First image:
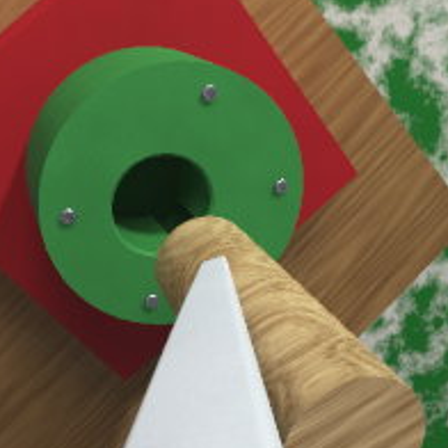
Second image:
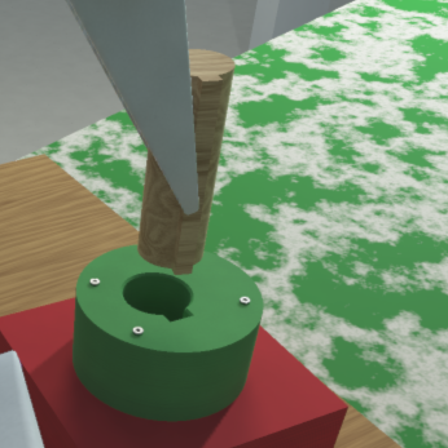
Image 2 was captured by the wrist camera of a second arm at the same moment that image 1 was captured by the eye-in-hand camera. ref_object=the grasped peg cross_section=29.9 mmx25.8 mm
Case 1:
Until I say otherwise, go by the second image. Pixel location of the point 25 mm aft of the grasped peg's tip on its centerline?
(177, 194)
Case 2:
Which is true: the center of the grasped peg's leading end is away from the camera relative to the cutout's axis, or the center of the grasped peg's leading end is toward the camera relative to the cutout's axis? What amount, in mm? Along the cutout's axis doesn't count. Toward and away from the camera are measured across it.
7.4 mm toward
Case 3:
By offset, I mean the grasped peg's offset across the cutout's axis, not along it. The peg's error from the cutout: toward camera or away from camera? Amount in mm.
Toward camera, 7.4 mm.
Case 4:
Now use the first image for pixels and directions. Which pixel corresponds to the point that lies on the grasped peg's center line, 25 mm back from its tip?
(239, 307)
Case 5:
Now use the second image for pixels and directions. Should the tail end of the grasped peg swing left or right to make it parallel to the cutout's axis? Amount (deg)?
0°
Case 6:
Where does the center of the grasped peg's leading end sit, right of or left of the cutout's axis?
right
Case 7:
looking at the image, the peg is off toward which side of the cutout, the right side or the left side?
the right side
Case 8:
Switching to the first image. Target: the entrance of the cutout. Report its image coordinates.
(163, 206)
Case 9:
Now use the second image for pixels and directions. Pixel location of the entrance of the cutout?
(156, 292)
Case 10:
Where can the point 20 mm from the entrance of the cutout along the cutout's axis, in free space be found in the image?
(162, 253)
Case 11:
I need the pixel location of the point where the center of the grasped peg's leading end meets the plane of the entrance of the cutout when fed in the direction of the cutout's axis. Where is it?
(162, 303)
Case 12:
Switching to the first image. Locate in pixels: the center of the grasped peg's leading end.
(203, 264)
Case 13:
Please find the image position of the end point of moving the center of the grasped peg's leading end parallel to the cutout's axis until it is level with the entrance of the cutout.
(174, 228)
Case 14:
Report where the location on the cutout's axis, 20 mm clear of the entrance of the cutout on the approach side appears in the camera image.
(183, 230)
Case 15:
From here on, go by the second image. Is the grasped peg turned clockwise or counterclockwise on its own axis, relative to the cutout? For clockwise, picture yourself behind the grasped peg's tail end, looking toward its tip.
clockwise
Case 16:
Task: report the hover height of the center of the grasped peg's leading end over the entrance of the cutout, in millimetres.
26.5
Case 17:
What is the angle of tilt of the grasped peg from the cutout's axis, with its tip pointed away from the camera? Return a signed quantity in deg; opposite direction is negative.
0
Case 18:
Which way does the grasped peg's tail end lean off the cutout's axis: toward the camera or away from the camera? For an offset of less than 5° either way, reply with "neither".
neither
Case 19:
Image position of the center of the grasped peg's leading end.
(170, 250)
